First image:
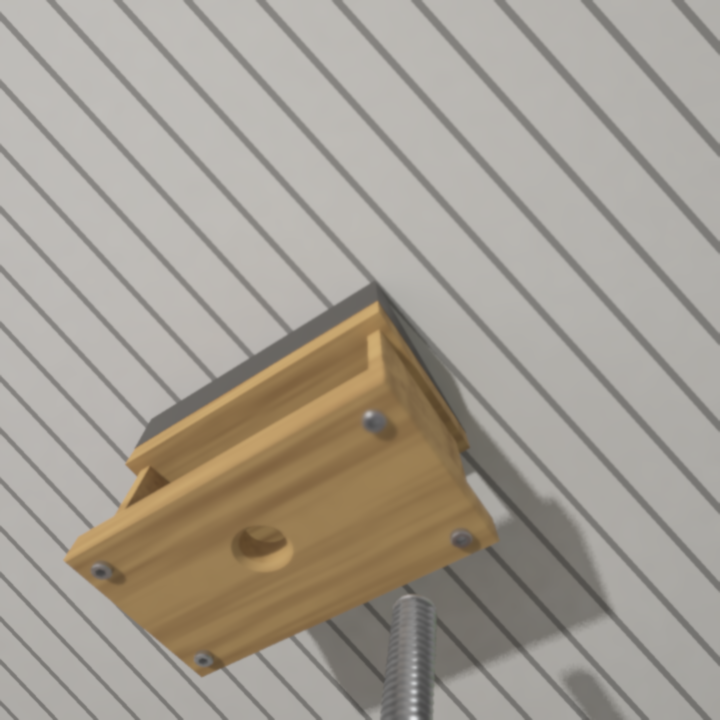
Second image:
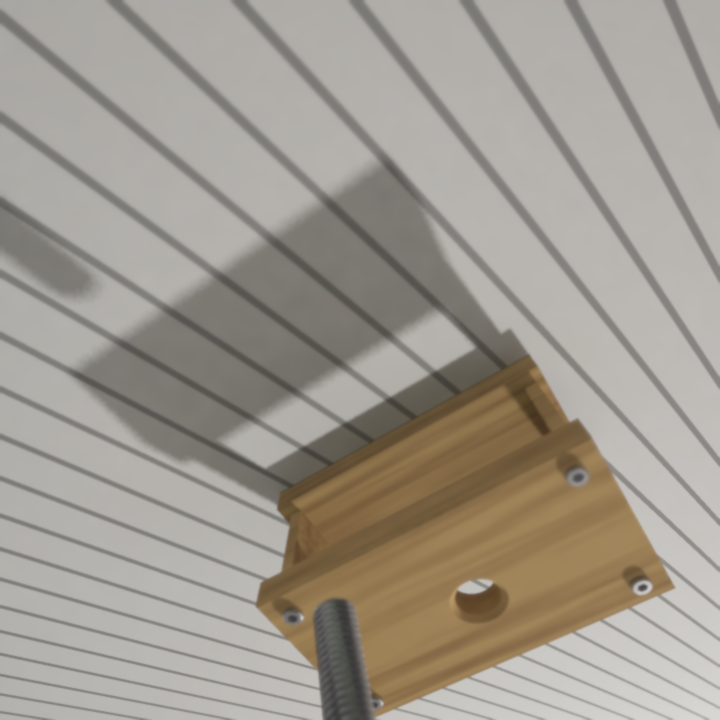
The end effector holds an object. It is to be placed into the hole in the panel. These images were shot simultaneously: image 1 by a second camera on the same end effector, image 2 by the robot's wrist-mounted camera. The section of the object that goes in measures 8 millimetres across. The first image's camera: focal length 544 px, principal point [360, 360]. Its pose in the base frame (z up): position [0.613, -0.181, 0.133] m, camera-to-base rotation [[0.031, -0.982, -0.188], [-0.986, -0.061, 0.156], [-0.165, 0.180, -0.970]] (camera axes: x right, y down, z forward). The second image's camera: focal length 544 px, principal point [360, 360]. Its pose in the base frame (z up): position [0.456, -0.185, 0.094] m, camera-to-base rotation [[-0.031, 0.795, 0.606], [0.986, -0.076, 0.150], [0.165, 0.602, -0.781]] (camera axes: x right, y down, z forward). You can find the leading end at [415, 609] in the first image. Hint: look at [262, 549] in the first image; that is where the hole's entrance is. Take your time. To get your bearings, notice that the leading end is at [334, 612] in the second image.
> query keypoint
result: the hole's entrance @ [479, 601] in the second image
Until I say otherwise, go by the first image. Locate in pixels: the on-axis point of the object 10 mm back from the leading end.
[411, 659]
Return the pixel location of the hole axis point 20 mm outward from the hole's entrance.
[241, 645]
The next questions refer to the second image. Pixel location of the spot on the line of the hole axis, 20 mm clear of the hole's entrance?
[503, 698]
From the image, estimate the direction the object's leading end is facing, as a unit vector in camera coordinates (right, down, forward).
[-0.15, -0.39, 0.91]
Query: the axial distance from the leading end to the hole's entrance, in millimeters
8.2 mm
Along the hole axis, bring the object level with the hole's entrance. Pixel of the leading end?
[336, 578]
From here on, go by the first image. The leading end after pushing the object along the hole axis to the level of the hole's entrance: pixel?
[411, 573]
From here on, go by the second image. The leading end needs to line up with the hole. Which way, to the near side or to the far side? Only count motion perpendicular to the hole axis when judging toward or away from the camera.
far side
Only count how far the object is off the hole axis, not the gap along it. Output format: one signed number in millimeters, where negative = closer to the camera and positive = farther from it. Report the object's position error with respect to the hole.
-9.3
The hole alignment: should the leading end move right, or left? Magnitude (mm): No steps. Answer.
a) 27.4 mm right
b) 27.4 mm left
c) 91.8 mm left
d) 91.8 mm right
a
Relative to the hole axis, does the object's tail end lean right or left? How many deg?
right, 9 degrees
